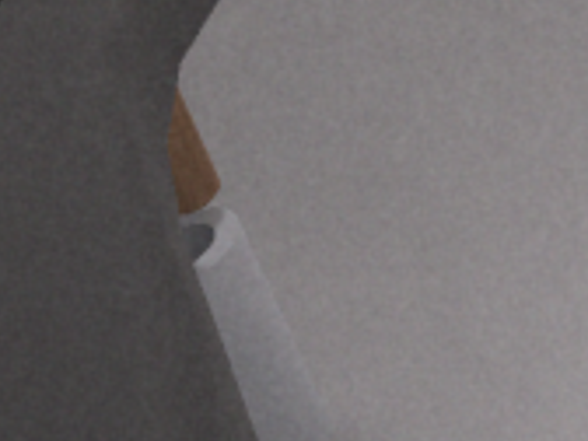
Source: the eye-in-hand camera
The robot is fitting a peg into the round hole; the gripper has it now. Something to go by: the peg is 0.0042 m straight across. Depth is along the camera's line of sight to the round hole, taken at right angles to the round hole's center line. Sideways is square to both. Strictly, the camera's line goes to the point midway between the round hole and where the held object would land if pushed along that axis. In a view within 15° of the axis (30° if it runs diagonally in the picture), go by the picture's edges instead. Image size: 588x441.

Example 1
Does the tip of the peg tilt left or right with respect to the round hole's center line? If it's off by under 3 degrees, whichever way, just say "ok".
ok

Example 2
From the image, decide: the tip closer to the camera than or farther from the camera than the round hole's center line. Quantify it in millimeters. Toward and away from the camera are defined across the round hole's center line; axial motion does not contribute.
Farther, 2 mm

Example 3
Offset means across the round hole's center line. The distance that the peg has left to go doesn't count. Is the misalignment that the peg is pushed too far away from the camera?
Yes

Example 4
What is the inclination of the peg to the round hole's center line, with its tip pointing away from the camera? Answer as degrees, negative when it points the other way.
4
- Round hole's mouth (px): x=180, y=248
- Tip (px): x=191, y=197
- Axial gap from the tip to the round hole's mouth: 2 mm
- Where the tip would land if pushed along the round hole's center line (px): x=200, y=215
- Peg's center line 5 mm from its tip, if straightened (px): x=167, y=146
